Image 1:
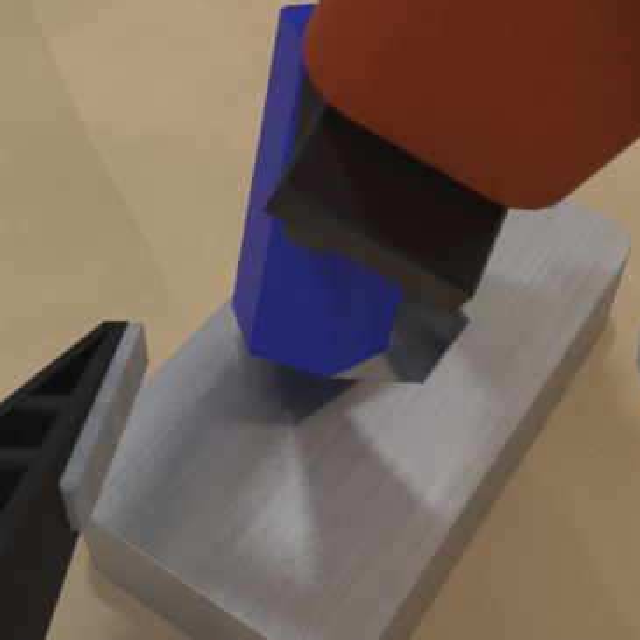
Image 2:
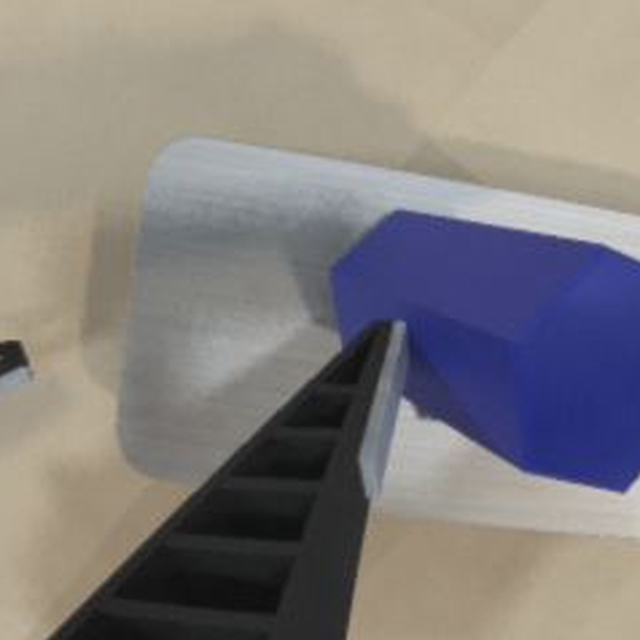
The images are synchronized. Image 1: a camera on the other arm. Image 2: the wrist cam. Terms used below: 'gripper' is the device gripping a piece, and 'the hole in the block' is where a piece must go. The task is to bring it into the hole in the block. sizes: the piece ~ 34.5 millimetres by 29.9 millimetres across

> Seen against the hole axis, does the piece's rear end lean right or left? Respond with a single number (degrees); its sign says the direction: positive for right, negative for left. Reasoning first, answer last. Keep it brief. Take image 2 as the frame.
Tip at (406, 296)
50 mm back along its center line: (549, 350)
If it were straight, that would be at (432, 341)
The difference has a component of 120.6 px right
At about 7.09 px/mm, that's 120.6 / 7.09 = 17.0 mm
Its rear end leans asin(17.0 / 50) = 20° that way, so its tip points left
Final answer: +20
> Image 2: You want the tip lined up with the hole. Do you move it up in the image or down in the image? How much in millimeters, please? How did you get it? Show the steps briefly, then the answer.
Tip at (406, 296), hole at (481, 340)
Gap along the axis ≈ 7.0 mm
Pushed straight in, it lands at (404, 292)
Its miss has a component of 50.1 px up in the image
Scale that way ≈ 4.93 px/mm
Offset = 50.1 / 4.93 = 10.2 mm
Final answer: Down, 10.2 mm
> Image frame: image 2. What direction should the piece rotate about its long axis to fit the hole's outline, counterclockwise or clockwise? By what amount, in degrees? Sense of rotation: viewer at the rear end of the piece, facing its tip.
Counterclockwise, 11°
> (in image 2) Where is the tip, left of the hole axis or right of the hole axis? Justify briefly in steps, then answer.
Tip at (406, 296), hole at (481, 340)
Gap along the axis ≈ 7.0 mm
Pushed straight in, it lands at (404, 292)
Its miss has a component of 76.2 px left
Scale that way ≈ 4.92 px/mm
Offset = 76.2 / 4.92 = 15.5 mm
Final answer: Left
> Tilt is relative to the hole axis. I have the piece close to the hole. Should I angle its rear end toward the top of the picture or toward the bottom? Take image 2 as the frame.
Top
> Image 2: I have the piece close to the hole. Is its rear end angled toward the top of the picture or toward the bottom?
Bottom
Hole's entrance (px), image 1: (378, 315)
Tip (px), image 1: (308, 331)
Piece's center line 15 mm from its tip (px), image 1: (320, 271)
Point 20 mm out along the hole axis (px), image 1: (382, 255)
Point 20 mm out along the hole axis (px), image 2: (498, 358)
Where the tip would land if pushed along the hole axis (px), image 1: (308, 351)
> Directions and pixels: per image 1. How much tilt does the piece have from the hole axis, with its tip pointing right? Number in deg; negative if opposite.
-10
